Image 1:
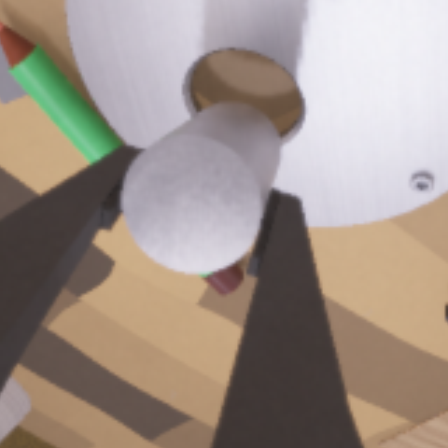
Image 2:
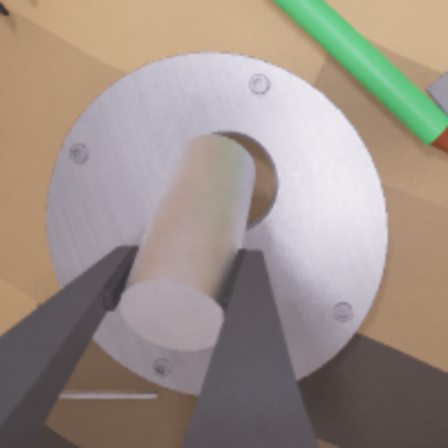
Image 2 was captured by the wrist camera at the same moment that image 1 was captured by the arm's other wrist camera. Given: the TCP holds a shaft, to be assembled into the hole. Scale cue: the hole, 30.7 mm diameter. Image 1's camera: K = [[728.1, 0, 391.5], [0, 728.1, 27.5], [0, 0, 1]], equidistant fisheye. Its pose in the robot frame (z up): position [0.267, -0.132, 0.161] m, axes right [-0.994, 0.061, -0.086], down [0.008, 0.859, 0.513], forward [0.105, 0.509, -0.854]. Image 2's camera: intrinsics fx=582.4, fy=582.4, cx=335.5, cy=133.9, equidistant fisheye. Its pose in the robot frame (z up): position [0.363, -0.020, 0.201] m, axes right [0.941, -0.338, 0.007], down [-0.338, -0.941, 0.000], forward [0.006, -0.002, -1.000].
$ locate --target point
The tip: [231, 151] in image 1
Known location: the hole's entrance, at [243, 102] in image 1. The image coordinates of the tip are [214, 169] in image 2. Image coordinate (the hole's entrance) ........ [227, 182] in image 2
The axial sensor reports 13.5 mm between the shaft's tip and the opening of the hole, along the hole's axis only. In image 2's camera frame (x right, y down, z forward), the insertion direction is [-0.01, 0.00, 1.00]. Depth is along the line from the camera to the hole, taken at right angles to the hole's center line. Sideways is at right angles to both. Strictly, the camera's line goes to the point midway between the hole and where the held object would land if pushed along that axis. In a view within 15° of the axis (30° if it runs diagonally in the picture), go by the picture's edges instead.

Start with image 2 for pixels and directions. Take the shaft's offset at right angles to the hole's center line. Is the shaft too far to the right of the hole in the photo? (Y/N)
N
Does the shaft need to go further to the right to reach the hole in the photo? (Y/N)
Y
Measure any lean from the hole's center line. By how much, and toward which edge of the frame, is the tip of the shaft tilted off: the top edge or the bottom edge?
33° toward the top edge
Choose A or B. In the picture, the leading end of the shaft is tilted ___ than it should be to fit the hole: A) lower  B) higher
B
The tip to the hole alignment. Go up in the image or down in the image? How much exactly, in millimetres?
Down, 5.0 mm
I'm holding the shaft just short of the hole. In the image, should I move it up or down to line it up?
down
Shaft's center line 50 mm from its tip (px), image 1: [197, 196]
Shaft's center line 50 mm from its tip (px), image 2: [179, 294]
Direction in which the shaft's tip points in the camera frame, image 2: [0.01, -0.54, 0.84]
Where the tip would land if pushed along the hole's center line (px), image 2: [222, 167]
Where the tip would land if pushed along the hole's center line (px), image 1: [245, 118]
